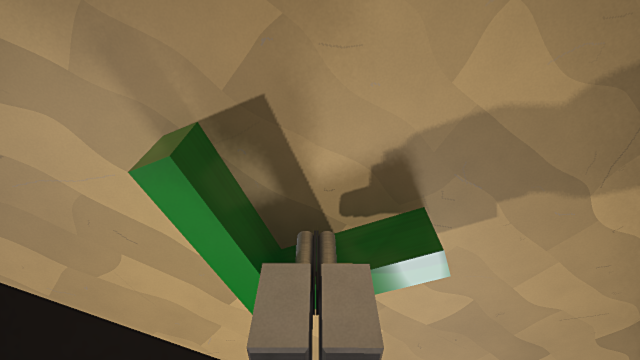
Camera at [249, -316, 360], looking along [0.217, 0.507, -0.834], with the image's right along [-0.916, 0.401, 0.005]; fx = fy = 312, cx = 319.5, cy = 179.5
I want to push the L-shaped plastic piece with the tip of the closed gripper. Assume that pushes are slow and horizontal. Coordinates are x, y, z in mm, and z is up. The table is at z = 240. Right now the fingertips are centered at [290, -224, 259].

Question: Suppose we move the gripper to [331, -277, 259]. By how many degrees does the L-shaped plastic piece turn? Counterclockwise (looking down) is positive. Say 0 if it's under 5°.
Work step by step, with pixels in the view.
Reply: The push goes from [316, 242] to [167, 184].
In the view, it goes mostly left.
The center of mass is at [290, 245]. Projected to the push's height, it's at [289, 252].
The push's line passes above the center of mass.
Pushing left, above the center of mass, turns it counterclockwise.
Answer: 15

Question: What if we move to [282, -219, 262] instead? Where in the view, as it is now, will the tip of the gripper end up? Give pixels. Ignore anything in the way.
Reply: [337, 250]

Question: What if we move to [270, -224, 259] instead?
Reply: [357, 229]

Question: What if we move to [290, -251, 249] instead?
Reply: [291, 185]
